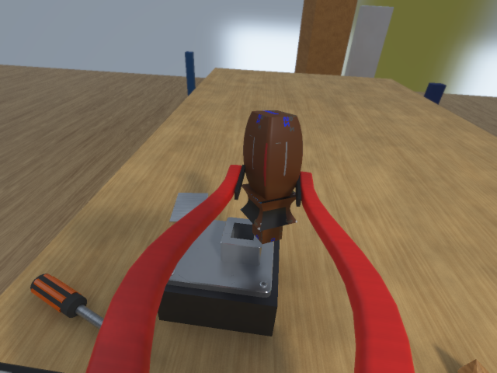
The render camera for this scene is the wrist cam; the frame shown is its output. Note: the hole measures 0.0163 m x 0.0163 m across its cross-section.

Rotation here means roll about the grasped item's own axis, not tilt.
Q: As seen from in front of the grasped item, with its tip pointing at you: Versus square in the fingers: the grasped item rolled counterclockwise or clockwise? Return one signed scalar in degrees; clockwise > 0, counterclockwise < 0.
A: 31

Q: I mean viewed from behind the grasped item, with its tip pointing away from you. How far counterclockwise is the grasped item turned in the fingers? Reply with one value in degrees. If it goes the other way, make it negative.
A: 31

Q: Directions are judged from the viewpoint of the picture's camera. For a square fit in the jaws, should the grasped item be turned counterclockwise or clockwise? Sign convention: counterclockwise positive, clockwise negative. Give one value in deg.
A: -31
